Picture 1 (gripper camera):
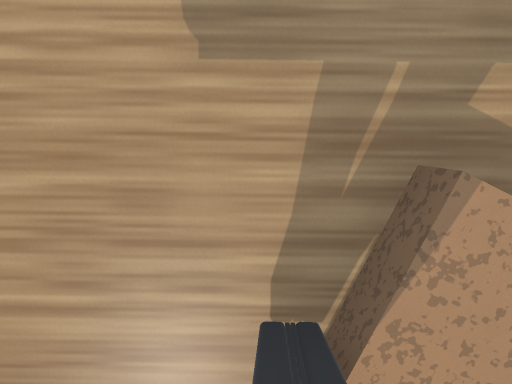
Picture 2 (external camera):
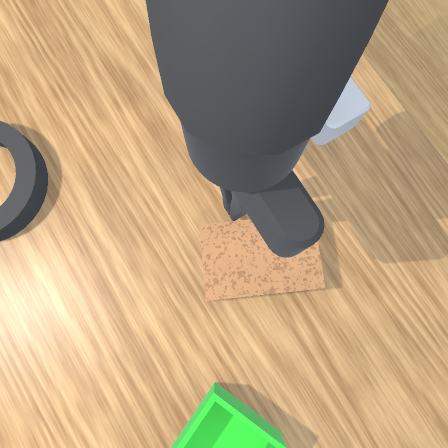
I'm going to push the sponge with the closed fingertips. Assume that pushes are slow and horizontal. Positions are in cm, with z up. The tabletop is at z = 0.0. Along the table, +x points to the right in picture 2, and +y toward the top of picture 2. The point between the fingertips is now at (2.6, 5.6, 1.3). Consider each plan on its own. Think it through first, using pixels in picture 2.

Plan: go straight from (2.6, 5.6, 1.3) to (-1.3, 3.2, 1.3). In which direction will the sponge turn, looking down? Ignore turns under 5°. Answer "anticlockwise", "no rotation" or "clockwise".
Center of mass: (259, 257)
Path: (235, 209) to (189, 236)
Looking along the push, its line passes 4.6 cm right of the center of mass.
Pushing on the right turns it counterclockwise.
Answer: anticlockwise

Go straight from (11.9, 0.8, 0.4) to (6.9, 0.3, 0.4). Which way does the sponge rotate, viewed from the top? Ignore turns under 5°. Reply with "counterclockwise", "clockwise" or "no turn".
Center of mass: (259, 257)
Path: (342, 265) to (284, 271)
Looking along the push, its line passes 1.3 cm left of the center of mass.
Pushing on the left turns it clockwise.
Answer: clockwise

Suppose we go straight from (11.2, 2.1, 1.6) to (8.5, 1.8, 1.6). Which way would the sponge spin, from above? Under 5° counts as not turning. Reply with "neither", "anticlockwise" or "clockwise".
Center of mass: (259, 257)
Path: (337, 249) to (304, 252)
The line of the push goes through the center of mass.
That leaves almost no lever to turn it.
Answer: neither

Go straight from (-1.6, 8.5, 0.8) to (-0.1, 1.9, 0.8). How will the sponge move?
Center of mass: (259, 257)
Path: (187, 178) to (203, 252)
Looking along the push, its line passes 4.5 cm right of the center of mass.
Pushing on the right turns it counterclockwise.
Answer: It slides, and turns counterclockwise by about 20° (seen from above).
